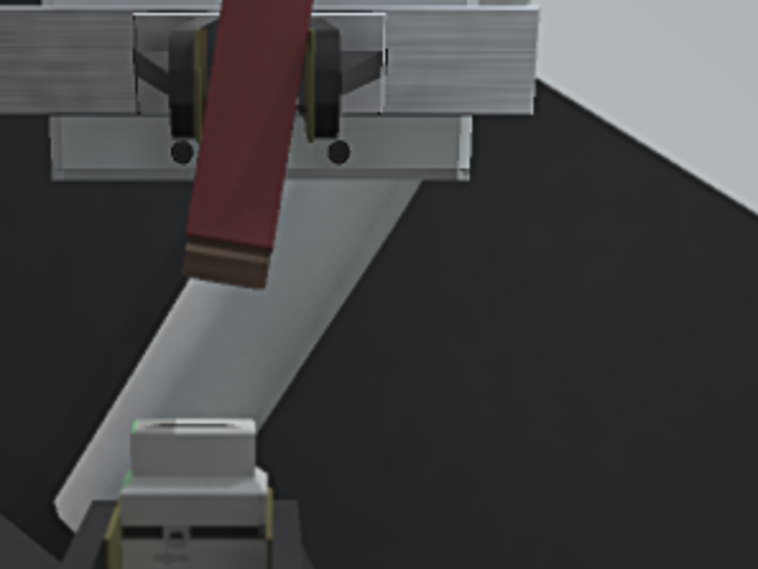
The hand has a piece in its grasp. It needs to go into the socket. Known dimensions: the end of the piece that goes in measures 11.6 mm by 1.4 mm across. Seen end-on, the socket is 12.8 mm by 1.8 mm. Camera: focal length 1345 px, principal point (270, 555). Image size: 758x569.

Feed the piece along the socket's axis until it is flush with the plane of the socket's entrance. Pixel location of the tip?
(225, 398)
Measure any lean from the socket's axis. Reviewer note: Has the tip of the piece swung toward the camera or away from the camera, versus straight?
The tip has swung 16° toward the camera.
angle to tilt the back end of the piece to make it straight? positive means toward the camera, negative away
+16°
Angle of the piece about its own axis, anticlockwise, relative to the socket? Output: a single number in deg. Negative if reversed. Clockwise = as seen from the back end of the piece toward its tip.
0
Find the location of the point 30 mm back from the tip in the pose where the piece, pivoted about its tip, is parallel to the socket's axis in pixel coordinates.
(220, 49)
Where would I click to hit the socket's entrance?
(193, 424)
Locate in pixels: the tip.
(223, 283)
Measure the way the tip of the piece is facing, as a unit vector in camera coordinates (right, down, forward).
[-0.16, 0.98, 0.09]
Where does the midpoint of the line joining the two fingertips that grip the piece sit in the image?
(254, 87)
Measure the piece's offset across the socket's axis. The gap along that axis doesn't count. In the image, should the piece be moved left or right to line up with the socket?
Left
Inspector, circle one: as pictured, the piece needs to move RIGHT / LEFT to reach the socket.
Left
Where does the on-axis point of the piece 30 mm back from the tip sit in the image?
(258, 60)
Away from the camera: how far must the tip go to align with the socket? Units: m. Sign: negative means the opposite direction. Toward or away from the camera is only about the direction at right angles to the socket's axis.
-0.0131
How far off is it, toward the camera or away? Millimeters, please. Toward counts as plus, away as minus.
-13.1 mm
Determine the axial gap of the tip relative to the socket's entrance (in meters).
0.0161 m
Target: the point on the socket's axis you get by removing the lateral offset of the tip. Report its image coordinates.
(190, 302)
